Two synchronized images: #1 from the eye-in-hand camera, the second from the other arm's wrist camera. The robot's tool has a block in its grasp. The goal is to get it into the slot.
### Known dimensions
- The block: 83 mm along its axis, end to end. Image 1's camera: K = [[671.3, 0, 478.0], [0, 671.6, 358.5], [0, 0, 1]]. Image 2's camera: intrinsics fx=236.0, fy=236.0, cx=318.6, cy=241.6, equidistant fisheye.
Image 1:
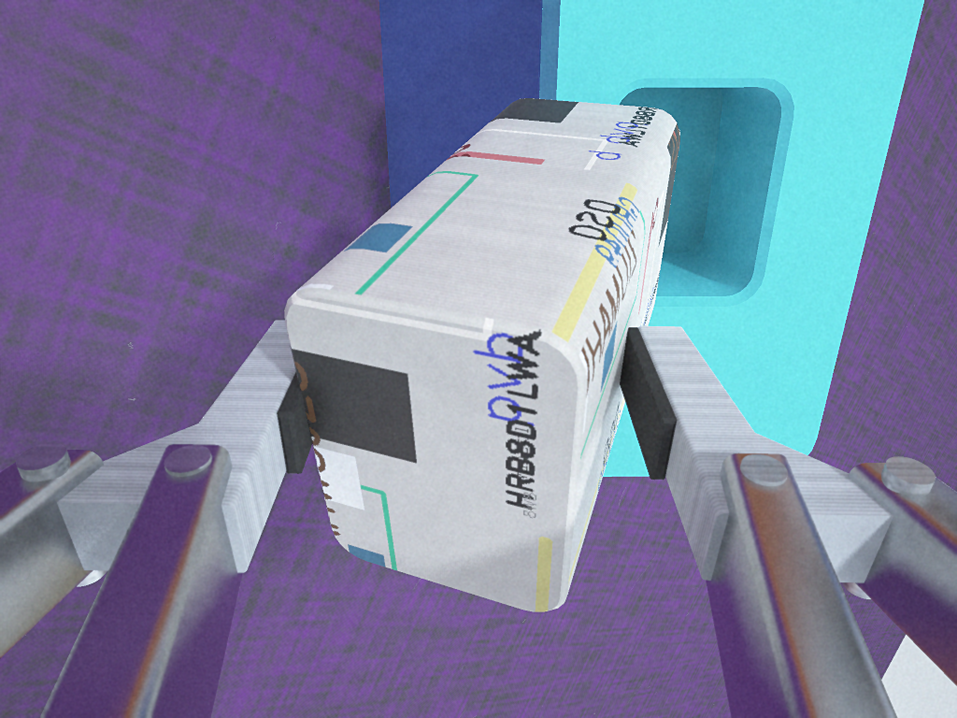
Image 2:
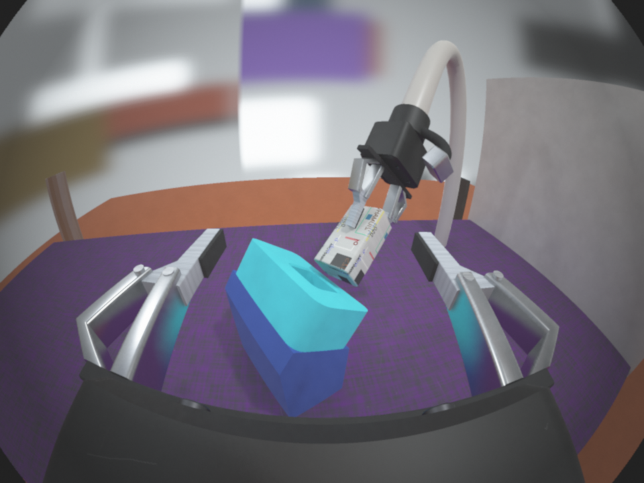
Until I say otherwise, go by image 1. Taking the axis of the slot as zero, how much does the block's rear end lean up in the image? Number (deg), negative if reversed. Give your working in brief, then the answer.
Tip at (581, 215)
50 mm back along its center line: (512, 335)
If it were straight, that would be at (627, 289)
The difference has a component of 55.3 px down in the image
At about 5.87 px/mm, that's 55.3 / 5.87 = 9.4 mm
Its rear end leans asin(9.4 / 50) = 11° that way, so its tip points up in the image
Answer: -11
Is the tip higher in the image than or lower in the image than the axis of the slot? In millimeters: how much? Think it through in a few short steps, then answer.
Tip at (581, 215), slot at (690, 200)
Gap along the axis ≈ 11.3 mm
Pushed straight in, it lands at (574, 204)
Its miss has a component of 4.3 px down in the image
Scale that way ≈ 4.27 px/mm
Offset = 4.3 / 4.27 = 1.0 mm
Answer: 1.0 mm lower
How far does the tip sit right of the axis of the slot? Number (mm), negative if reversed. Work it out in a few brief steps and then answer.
Tip at (581, 215), slot at (690, 200)
Gap along the axis ≈ 11.3 mm
Pushed straight in, it lands at (574, 204)
Its miss has a component of 114.8 px left
Scale that way ≈ 4.22 px/mm
Offset = 114.8 / 4.22 = 27.2 mm
Answer: -27.2
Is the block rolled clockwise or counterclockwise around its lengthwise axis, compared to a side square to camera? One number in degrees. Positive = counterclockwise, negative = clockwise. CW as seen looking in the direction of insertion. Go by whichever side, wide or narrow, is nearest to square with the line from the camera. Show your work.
Across its tip, its midline runs from (505, 205) to (663, 226)
Square to the camera, that would run from (512, 175) to (651, 255)
So it's rolled about 24° counterclockwise
Answer: 24
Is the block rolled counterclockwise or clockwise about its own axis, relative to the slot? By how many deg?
1° clockwise
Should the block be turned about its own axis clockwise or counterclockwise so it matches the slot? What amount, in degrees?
1° counterclockwise
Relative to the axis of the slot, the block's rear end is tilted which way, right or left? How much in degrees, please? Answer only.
20° left
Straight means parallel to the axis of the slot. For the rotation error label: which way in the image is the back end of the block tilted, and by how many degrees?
Left, 20°
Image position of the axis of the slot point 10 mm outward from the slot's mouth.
(702, 209)
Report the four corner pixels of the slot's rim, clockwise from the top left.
(619, 87), (790, 87), (752, 299), (602, 299)
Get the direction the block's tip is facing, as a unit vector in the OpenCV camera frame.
[0.35, -0.56, 0.75]
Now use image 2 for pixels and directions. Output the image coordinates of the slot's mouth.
(314, 277)
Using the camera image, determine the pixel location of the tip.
(335, 273)
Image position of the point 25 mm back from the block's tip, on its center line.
(347, 254)
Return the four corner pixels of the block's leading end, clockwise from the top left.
(312, 258), (345, 271), (358, 287), (327, 274)
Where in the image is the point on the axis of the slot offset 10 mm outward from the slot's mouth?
(319, 269)
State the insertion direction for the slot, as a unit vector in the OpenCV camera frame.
[-0.47, 0.88, 0.08]
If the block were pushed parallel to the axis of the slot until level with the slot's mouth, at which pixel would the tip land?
(330, 281)
